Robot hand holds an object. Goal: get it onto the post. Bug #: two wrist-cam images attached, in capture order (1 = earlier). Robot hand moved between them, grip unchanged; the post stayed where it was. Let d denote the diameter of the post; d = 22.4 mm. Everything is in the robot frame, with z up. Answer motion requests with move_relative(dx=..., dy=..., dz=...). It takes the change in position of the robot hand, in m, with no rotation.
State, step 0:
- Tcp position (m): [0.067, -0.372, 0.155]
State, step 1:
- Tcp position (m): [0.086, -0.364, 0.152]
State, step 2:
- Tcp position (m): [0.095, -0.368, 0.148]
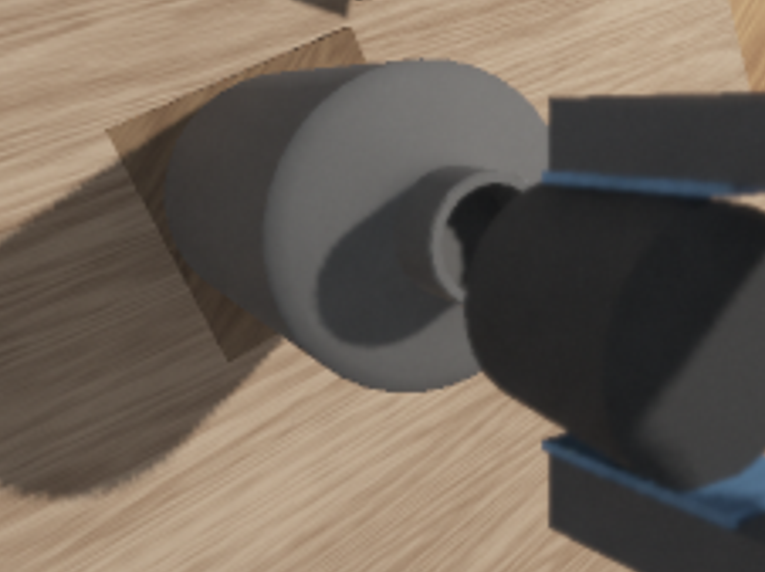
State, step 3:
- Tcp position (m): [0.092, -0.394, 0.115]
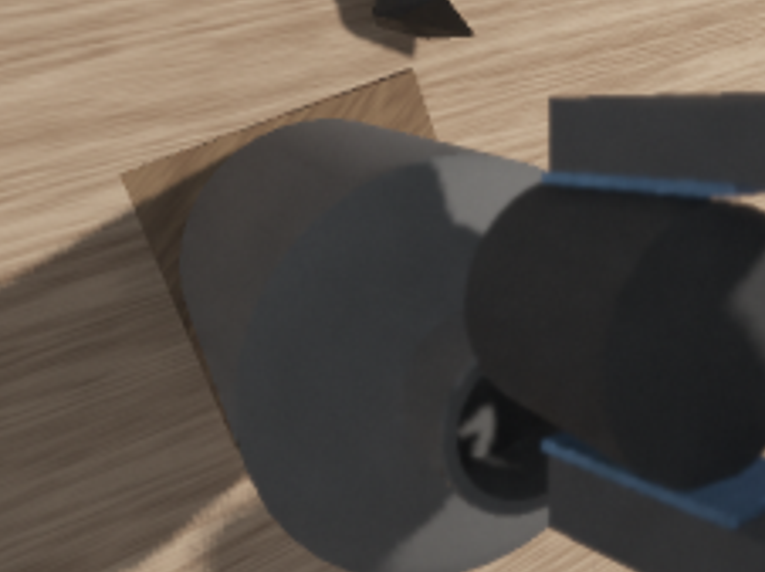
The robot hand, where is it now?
[0.092, -0.394, 0.115]
